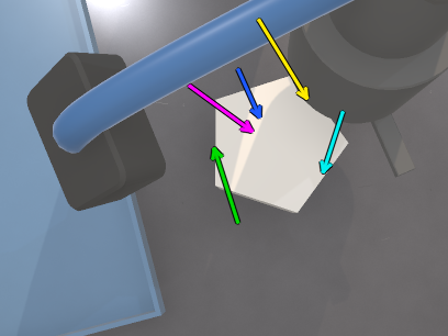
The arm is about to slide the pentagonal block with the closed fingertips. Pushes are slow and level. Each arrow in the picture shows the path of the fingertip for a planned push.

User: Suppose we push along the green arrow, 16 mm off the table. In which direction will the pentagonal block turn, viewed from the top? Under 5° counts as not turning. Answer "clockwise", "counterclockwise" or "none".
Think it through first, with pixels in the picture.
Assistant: The push goes from (237, 222) to (214, 149).
In the picture, it goes mostly up.
The center of mass is at (274, 147).
The push's line passes left of the center of mass.
Pushing up, left of the center of mass, turns it clockwise.
Answer: clockwise
